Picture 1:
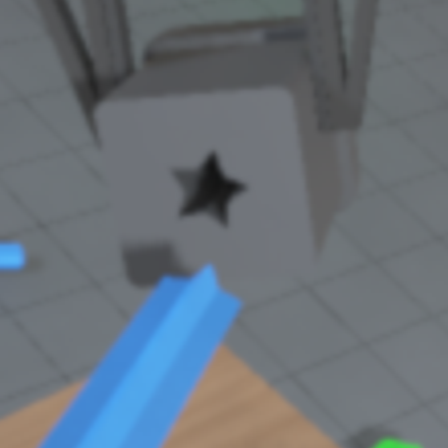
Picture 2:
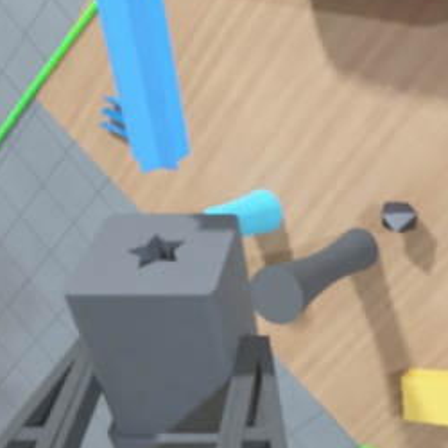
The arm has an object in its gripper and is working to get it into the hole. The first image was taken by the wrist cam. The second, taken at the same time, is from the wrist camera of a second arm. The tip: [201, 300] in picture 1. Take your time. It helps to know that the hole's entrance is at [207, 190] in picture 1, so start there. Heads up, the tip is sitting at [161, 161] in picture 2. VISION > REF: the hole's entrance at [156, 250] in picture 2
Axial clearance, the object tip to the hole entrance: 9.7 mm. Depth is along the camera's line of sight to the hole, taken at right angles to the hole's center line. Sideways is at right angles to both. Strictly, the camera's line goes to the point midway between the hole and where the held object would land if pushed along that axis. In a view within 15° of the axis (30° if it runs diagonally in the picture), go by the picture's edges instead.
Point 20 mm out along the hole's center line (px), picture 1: [169, 247]
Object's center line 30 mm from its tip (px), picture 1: [124, 420]
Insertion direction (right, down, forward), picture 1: [-0.01, -0.42, 0.91]
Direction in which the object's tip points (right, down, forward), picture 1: [0.02, -0.42, 0.91]
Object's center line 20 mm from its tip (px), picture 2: [132, 19]
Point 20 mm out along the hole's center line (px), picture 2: [121, 120]
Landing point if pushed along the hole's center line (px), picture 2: [175, 218]
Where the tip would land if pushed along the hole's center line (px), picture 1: [217, 270]
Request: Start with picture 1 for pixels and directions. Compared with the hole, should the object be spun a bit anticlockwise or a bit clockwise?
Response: anticlockwise
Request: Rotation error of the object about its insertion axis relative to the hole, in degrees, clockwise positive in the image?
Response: +5
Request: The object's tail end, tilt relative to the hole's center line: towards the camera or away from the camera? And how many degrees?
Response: Away, 1°
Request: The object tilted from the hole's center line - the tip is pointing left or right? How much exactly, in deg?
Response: Right, 1°
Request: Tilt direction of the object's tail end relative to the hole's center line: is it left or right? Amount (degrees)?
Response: Left, 1°
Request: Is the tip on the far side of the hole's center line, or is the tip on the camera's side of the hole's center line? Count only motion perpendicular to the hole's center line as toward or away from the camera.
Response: Far side
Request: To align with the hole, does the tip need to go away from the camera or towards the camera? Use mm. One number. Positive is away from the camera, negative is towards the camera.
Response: -7.1
